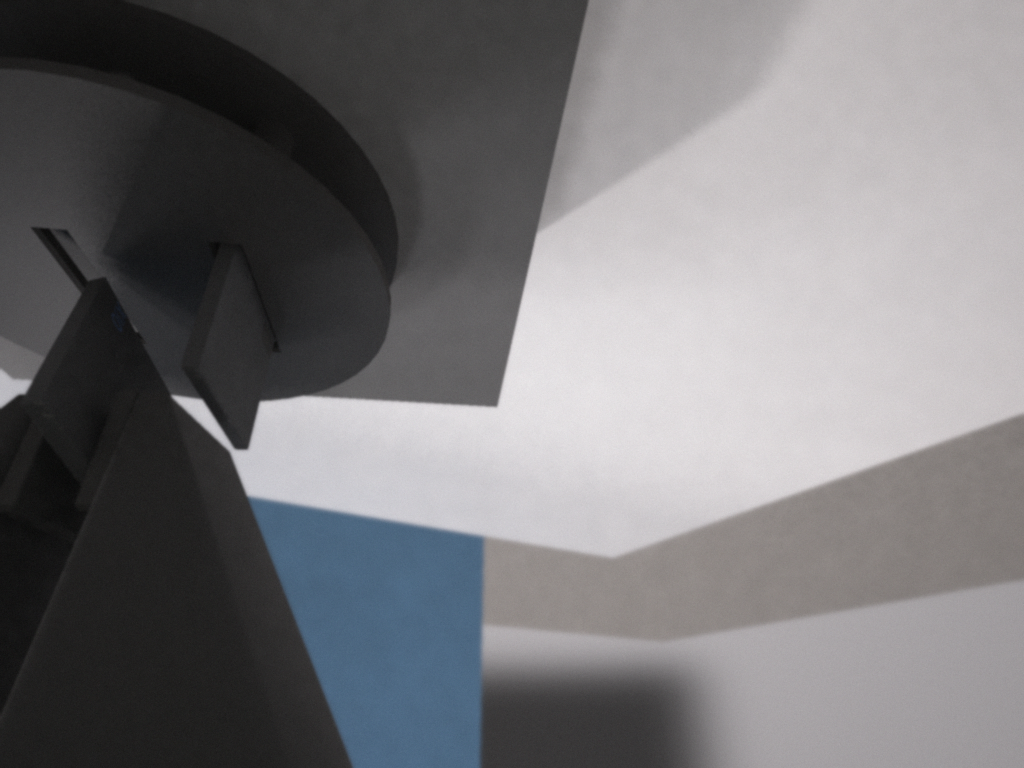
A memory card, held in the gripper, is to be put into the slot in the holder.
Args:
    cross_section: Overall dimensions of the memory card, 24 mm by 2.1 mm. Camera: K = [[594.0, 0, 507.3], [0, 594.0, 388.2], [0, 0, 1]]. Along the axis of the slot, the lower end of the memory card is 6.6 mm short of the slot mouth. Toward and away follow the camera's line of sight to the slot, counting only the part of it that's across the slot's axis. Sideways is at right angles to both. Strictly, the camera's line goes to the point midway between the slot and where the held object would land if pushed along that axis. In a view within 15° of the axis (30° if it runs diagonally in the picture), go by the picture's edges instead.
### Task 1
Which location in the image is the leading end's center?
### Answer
(138, 349)

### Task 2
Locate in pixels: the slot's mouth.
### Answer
(96, 292)

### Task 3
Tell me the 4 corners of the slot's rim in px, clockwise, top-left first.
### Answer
(36, 230), (64, 232), (142, 341), (120, 340)

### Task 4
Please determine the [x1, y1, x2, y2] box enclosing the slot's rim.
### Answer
[36, 230, 142, 341]

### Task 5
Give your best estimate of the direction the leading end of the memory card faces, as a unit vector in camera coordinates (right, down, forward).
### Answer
[-0.33, -0.53, 0.78]

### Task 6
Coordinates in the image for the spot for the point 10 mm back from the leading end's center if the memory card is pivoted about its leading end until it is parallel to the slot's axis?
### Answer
(116, 407)

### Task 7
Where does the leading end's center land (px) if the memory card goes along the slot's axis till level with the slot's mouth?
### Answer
(151, 314)

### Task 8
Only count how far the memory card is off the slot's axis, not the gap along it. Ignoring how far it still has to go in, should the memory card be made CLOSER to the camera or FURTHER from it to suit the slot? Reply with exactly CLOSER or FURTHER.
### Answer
CLOSER

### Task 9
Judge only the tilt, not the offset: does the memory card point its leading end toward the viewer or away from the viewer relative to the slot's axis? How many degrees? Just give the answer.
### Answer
Away, 31.7°

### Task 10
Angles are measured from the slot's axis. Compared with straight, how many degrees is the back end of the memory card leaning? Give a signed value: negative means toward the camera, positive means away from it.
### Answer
-31.7°

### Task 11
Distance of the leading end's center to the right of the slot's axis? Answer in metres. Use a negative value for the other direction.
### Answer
0.008

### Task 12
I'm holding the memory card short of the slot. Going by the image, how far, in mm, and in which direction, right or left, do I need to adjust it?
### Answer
8 mm, left

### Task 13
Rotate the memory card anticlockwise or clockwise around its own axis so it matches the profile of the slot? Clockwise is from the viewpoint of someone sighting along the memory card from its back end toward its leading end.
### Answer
Clockwise
